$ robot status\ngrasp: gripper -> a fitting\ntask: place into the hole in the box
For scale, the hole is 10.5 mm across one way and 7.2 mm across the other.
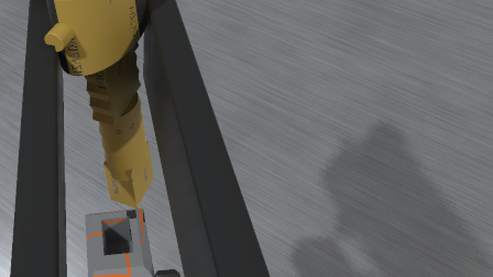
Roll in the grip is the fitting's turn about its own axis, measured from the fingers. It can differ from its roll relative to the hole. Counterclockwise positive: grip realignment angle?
+31°
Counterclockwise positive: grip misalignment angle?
-31°
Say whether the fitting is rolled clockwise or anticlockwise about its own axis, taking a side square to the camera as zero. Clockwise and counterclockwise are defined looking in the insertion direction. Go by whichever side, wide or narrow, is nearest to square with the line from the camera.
clockwise
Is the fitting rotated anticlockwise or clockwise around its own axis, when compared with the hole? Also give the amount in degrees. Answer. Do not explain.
31° clockwise
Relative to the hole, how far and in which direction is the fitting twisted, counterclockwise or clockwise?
It's twisted 31° clockwise.
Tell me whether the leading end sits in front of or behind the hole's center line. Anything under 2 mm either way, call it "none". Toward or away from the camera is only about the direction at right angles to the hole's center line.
behind
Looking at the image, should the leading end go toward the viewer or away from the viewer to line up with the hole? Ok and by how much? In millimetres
4 mm toward
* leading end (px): [132, 189]
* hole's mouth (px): [116, 235]
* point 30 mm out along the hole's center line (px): [97, 148]
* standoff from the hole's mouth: 11 mm
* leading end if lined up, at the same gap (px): [110, 205]
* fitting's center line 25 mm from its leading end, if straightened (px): [118, 112]
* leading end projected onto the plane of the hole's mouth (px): [138, 219]
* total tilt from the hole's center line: 1°
